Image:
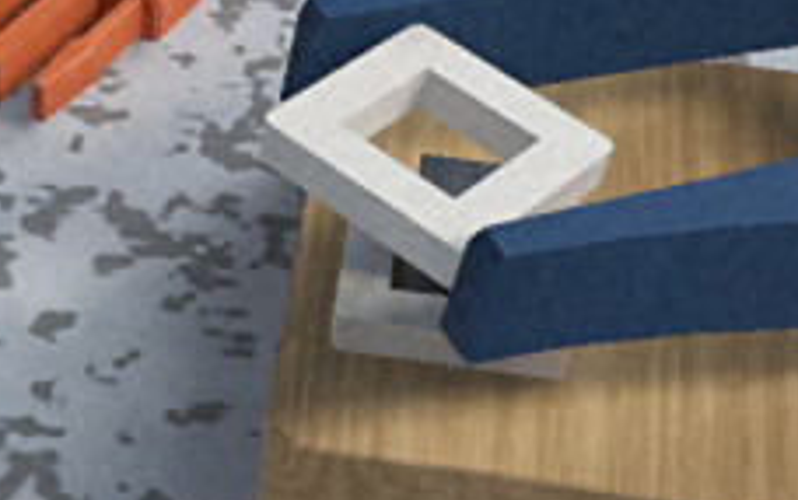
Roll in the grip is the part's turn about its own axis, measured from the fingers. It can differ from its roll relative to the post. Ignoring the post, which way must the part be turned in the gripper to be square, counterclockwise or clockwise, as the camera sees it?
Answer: It must be turned clockwise in the gripper.
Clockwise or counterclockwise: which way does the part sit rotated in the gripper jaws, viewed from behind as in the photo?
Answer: Counterclockwise
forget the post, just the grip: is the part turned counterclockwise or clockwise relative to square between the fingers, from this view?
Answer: counterclockwise
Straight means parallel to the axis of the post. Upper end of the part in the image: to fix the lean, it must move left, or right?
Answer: left
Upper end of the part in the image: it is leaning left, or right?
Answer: right
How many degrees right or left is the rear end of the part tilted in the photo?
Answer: 6° right.
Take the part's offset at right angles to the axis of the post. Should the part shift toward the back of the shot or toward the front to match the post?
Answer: Toward the back
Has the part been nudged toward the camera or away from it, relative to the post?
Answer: Toward it
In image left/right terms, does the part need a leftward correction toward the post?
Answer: No
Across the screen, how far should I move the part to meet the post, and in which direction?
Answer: 5.6 mm to the right
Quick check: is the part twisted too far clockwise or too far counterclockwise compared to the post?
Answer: clockwise
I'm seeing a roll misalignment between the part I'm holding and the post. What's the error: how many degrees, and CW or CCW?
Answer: 34° CW
